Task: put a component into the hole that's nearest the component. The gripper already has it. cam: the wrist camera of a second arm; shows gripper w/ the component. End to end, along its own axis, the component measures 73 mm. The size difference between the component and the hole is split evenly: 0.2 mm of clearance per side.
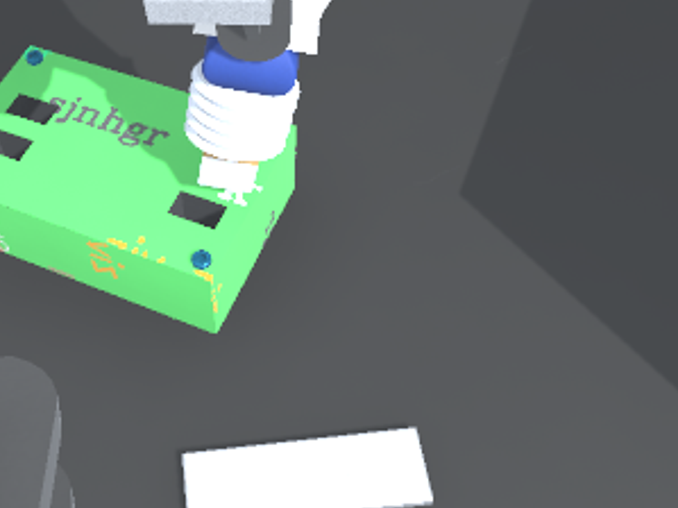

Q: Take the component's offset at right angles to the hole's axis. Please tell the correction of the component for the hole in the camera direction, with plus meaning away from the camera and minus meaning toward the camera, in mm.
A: -4 mm
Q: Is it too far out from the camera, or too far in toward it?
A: Too far out from the camera, 4 mm.
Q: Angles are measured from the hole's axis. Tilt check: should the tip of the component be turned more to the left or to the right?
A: right
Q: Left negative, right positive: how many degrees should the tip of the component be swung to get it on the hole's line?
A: 11°
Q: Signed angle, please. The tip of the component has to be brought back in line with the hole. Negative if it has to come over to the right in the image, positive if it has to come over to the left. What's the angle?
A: -11°
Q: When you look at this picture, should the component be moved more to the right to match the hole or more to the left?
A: left
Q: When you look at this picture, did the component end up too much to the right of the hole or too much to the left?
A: right
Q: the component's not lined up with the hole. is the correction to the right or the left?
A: to the left
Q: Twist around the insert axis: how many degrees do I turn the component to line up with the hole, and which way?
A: 18°, clockwise
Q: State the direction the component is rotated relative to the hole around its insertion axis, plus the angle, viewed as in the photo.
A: counterclockwise, 18°
